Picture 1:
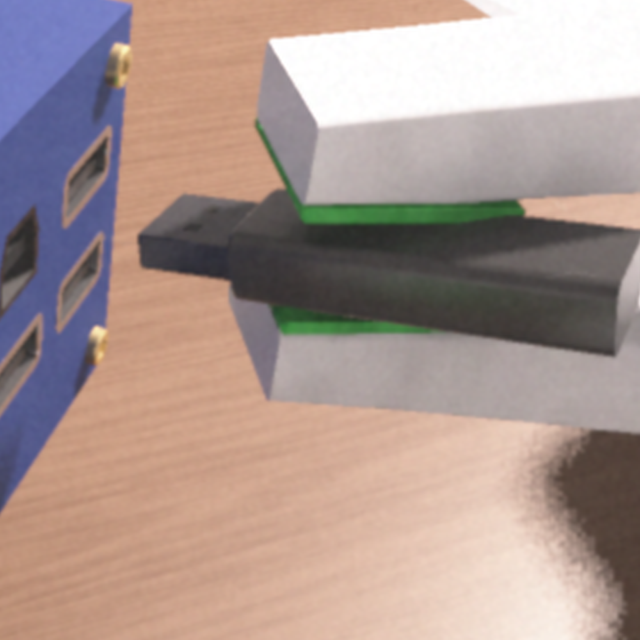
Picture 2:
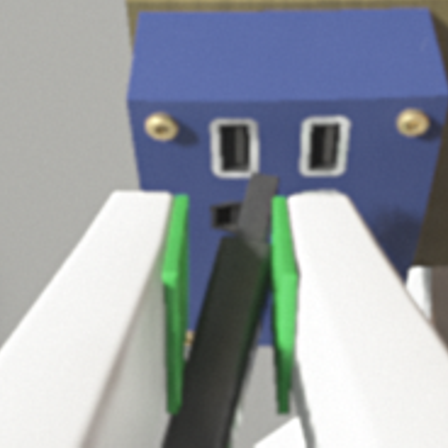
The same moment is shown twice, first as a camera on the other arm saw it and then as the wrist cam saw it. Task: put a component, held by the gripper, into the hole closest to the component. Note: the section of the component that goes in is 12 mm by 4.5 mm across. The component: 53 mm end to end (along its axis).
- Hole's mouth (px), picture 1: (87, 176)
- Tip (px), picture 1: (161, 229)
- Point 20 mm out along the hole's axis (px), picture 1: (249, 217)
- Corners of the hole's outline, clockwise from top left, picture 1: (108, 133), (105, 171), (65, 220), (68, 181)
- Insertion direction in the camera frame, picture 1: [-0.93, -0.26, 0.24]
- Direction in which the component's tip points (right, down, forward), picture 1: [-0.87, -0.15, 0.47]
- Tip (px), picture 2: (264, 192)
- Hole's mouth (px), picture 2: (234, 148)
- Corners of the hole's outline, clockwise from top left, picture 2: (218, 123), (250, 123), (250, 172), (220, 172)
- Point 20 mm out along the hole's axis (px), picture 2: (233, 246)
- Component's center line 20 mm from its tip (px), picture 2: (236, 303)
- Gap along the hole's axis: 10 mm
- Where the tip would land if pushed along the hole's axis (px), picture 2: (263, 147)
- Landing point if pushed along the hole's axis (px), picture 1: (85, 210)

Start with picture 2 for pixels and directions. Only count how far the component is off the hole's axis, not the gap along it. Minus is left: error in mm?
5 mm

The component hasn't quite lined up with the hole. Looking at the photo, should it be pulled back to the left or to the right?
It should be pulled back to the left.

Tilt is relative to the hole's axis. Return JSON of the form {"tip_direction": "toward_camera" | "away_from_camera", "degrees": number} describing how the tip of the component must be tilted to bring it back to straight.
{"tip_direction": "away_from_camera", "degrees": 8.3}

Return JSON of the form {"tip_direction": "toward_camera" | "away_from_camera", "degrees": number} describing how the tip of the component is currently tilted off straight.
{"tip_direction": "toward_camera", "degrees": 8.3}

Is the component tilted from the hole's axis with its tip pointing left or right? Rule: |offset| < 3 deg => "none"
Right

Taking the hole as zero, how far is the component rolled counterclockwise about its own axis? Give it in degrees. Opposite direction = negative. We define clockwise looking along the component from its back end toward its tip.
-2.0

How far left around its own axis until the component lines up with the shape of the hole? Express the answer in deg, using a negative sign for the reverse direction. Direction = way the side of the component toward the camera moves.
2.0

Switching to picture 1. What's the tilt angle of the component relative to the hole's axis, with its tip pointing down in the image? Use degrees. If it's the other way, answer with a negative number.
6.4

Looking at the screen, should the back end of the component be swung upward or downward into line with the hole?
downward
